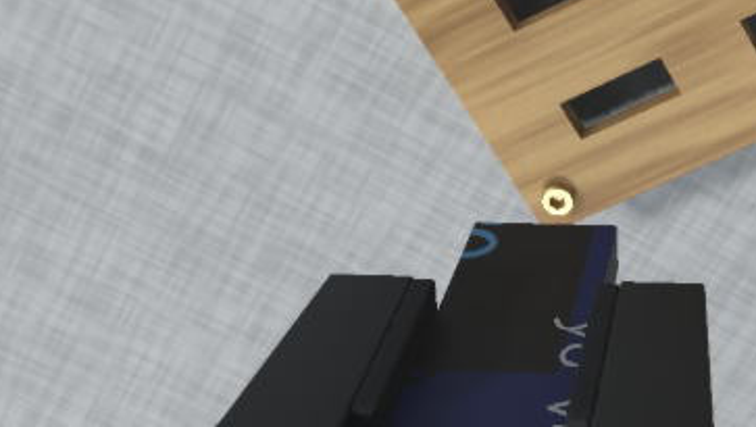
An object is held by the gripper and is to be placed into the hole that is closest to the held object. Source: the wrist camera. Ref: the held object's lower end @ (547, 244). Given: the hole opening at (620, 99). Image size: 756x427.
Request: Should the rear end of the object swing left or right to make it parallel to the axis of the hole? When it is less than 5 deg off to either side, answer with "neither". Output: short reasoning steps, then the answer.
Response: Tip at (547, 244)
20 mm back along its center line: (512, 356)
If it were straight, that would be at (512, 356)
The difference has a component of 0.0 px left
At about 9.66 px/mm, that's 0.0 / 9.66 = 0.0 mm
Its rear end leans asin(0.0 / 20) = 0° that way
Answer: neither
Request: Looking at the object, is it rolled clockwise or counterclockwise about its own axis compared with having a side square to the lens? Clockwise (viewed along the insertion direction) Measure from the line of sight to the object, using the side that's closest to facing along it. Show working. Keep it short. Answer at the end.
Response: Across its tip, its midline runs from (477, 243) to (617, 246)
Square to the camera, that would run from (479, 225) to (615, 264)
So it's rolled about 17° counterclockwise
Answer: counterclockwise
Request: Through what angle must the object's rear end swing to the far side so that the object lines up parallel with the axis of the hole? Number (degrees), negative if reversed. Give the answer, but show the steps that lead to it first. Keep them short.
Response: Tip at (547, 244)
20 mm back along its center line: (512, 356)
If it were straight, that would be at (512, 356)
The difference has a component of 0.0 px to the far side
At about 7.89 px/mm, that's 0.0 / 7.89 = 0.0 mm
Its rear end leans asin(0.0 / 20) = 0° that way
Answer: 0
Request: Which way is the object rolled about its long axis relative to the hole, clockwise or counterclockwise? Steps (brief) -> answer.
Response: Across its tip, its midline runs from (477, 243) to (617, 246)
Matched to the hole, that would run from (487, 271) to (609, 217)
So it's rolled about 28° clockwise
Answer: clockwise
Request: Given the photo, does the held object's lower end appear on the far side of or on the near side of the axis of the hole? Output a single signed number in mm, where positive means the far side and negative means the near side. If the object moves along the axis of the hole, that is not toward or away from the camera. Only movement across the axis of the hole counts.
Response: -0.9
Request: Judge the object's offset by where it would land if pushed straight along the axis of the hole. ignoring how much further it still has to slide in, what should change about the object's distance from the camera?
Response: make it farther
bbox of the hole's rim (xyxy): [558, 57, 681, 140]
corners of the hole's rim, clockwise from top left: (558, 104), (660, 57), (681, 94), (581, 140)
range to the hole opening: 18.4 cm
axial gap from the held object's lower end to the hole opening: 41.7 mm
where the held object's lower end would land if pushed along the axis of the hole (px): (597, 87)
